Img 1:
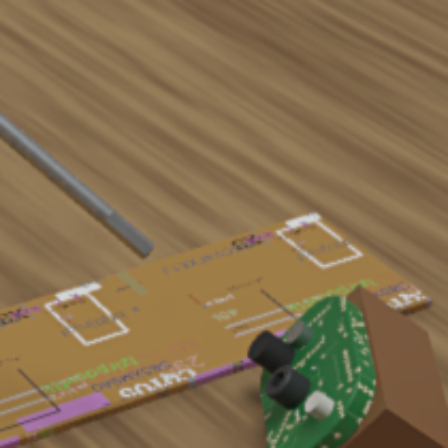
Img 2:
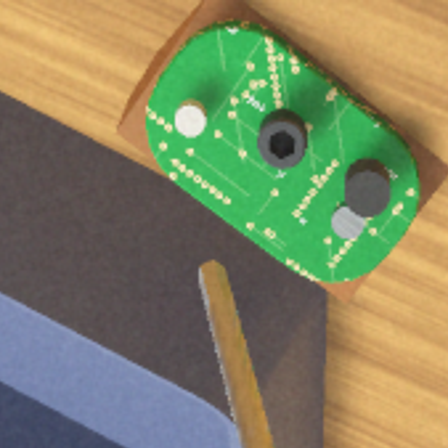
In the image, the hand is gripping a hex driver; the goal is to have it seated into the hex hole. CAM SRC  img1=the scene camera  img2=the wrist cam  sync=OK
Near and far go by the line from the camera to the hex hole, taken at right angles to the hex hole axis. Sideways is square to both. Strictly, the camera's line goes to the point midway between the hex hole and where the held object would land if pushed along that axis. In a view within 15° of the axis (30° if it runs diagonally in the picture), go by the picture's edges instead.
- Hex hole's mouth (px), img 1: (277, 380)
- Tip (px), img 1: (149, 252)
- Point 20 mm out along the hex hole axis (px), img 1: (196, 326)
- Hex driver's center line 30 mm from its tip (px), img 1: (23, 144)
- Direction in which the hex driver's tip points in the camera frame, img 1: [0.77, 0.63, 0.12]
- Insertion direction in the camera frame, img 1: [0.81, 0.48, 0.32]
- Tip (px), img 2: (211, 272)
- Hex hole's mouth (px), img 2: (282, 144)
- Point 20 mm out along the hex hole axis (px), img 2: (277, 188)
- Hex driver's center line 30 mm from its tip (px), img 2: (245, 402)
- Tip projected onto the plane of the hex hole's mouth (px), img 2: (227, 177)
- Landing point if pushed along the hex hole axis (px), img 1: (309, 360)

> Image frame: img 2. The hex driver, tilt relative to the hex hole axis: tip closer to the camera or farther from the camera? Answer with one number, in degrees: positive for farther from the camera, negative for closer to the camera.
-7

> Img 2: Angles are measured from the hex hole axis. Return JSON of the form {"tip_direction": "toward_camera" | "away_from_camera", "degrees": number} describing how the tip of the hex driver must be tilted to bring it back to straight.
{"tip_direction": "away_from_camera", "degrees": 7}

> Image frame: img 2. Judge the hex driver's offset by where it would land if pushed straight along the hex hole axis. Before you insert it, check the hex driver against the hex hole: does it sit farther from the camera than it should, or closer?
Farther

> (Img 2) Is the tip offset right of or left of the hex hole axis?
Left

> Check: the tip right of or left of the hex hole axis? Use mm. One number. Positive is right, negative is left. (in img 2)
-7.0

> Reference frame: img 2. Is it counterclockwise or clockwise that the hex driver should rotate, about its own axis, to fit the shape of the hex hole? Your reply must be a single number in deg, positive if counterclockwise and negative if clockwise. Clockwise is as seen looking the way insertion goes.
2

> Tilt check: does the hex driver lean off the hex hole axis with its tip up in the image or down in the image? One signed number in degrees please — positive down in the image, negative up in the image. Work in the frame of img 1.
6

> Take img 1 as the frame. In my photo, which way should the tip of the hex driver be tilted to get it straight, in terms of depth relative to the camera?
Away from the camera

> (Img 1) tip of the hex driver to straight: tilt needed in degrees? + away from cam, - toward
+13°
